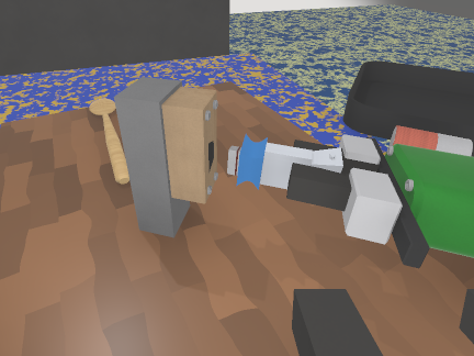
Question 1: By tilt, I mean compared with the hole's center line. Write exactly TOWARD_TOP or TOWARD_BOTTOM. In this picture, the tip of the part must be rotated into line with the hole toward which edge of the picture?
TOWARD_BOTTOM

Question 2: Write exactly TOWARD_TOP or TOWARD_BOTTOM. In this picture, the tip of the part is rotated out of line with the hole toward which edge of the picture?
TOWARD_TOP

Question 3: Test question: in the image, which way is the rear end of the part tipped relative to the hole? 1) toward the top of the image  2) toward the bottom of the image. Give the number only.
2

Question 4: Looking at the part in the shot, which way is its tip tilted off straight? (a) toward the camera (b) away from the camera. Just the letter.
a

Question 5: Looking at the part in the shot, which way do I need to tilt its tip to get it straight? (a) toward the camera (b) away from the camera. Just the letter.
b
